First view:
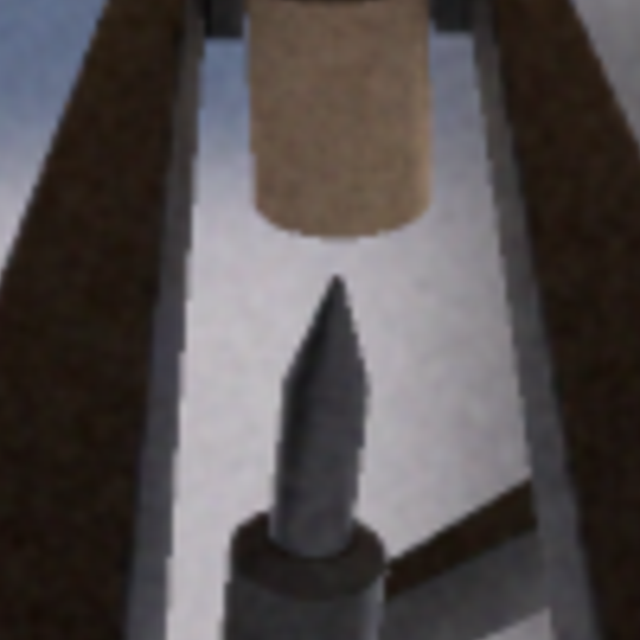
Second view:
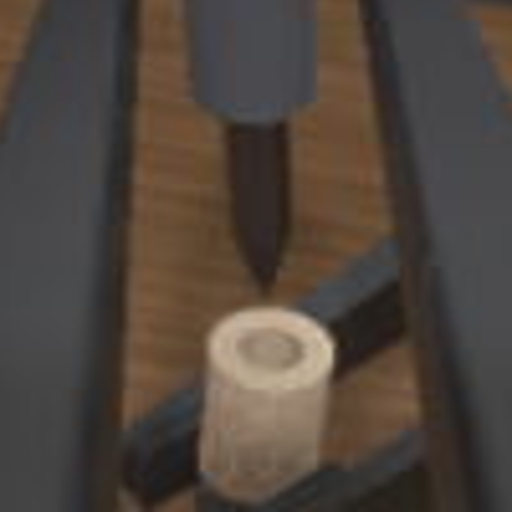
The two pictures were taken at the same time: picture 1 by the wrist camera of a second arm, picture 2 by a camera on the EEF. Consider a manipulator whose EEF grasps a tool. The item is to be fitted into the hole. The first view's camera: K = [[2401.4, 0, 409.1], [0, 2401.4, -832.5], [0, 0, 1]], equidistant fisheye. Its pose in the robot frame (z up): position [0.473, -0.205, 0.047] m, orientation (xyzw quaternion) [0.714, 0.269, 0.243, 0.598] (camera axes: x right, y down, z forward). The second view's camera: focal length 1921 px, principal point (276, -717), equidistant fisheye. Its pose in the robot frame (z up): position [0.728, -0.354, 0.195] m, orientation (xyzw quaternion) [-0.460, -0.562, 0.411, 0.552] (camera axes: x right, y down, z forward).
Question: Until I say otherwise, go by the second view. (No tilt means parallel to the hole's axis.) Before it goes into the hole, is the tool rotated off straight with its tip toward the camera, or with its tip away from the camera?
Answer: It's rotated with its tip toward the camera.
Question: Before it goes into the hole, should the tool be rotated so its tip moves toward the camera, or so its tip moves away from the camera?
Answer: It should be rotated so its tip moves away from the camera.
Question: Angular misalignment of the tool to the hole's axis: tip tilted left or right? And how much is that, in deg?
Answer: 7 degrees right
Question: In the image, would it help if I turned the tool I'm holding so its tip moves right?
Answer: No
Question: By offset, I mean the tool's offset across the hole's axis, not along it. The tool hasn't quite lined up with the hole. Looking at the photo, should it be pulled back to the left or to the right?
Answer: It should be pulled back to the right.
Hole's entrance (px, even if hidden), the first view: (343, 197)
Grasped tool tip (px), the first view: (337, 279)
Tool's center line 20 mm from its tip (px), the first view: (313, 508)
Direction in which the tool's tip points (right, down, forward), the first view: [0.10, -0.99, -0.10]
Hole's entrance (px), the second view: (271, 349)
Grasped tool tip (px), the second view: (264, 298)
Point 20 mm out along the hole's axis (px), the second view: (289, 191)
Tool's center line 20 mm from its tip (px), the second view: (255, 126)
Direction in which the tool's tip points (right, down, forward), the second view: [0.04, 0.99, 0.15]
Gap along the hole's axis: 7 mm
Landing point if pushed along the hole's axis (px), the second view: (259, 350)
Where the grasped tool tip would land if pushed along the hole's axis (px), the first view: (334, 190)
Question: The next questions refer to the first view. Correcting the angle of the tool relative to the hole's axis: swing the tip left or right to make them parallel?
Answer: Left
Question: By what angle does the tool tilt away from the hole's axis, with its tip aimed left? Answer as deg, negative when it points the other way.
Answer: -7
